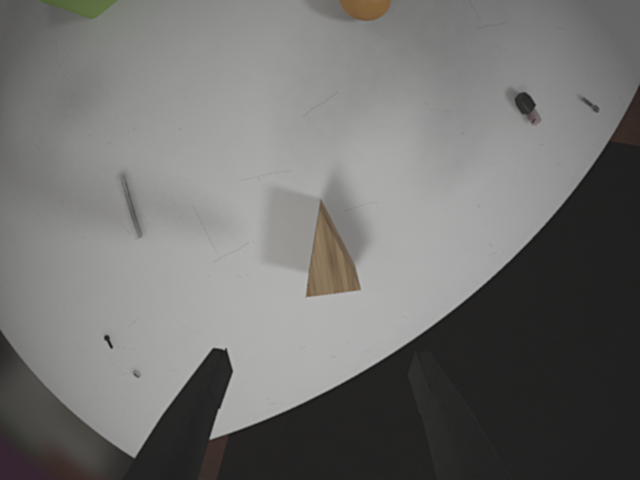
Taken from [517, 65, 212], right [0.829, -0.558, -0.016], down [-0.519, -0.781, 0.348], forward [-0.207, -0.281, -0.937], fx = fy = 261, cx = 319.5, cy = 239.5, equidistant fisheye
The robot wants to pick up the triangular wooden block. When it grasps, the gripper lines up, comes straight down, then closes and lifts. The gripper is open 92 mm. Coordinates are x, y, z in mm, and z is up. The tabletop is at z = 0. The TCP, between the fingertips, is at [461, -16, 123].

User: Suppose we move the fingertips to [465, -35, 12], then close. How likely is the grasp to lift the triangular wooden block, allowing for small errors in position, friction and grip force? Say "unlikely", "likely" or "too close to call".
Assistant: too close to call

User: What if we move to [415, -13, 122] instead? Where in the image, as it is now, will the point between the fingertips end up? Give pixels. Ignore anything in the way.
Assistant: [249, 386]

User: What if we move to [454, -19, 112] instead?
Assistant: [313, 358]
